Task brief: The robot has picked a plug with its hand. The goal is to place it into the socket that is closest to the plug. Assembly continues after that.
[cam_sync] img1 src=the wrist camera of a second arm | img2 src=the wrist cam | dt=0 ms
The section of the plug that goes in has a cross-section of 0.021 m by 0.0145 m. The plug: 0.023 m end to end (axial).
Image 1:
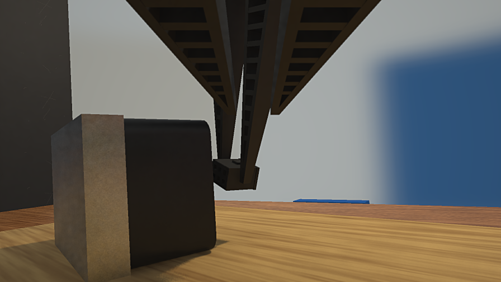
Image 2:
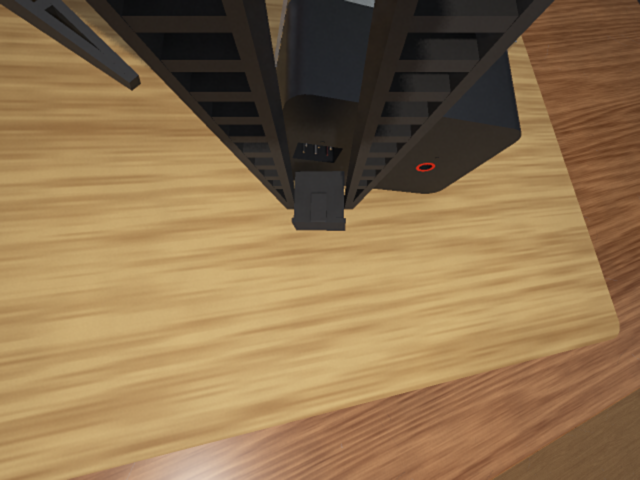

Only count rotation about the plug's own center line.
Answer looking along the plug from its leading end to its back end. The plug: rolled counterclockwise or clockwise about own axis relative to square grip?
clockwise
